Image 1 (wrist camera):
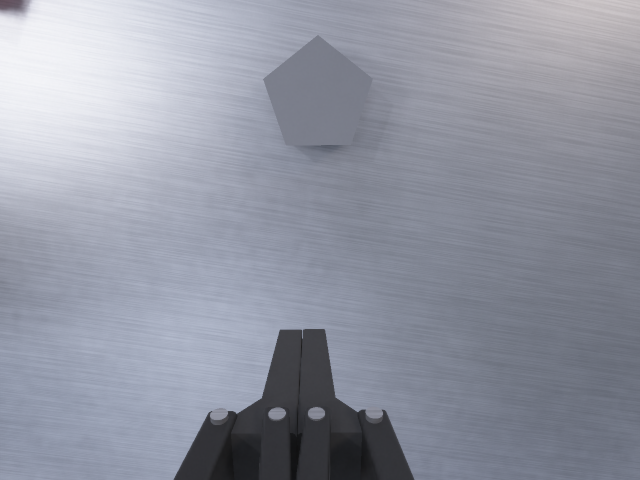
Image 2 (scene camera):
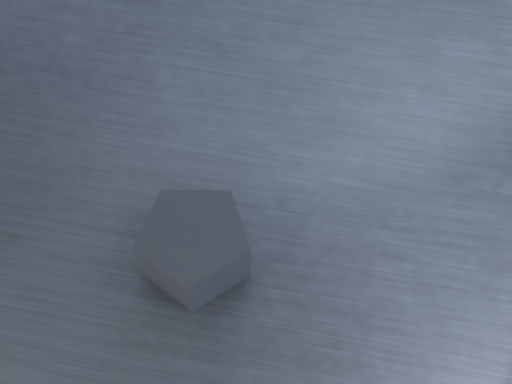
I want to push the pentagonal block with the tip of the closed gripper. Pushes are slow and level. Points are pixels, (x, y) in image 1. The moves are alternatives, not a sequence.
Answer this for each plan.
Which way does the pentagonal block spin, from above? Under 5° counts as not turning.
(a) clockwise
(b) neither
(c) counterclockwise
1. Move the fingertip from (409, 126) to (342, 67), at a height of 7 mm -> c
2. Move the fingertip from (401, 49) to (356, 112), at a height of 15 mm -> a
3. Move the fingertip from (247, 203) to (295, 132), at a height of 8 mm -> b
